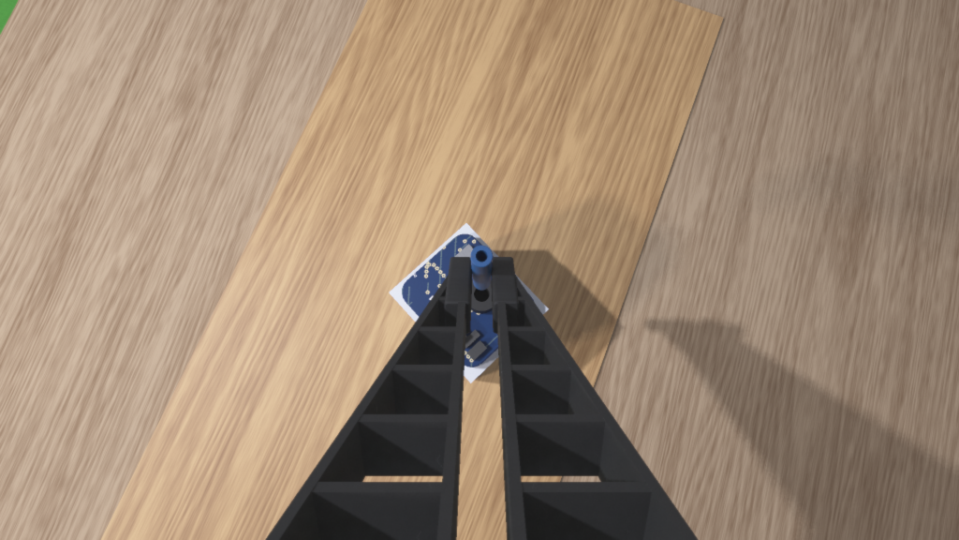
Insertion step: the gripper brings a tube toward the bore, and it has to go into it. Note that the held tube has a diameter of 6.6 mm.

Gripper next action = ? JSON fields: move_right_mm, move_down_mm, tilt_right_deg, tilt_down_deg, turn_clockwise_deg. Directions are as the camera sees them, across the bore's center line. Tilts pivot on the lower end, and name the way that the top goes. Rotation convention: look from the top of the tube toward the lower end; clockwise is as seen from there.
{"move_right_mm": 0.0, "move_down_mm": 0.0, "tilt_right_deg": 0, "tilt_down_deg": 0, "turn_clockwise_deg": 0}

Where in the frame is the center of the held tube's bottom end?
(481, 281)

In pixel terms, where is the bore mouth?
(481, 294)

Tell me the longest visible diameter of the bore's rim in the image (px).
16

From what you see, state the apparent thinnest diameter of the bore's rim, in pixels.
15

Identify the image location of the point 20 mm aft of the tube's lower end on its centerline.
(481, 272)

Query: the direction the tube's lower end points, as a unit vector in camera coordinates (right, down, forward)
[0.00, 0.19, 0.98]

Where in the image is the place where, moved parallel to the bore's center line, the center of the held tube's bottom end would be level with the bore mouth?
(481, 294)

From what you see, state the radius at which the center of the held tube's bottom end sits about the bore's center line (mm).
0

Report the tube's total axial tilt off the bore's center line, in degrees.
0
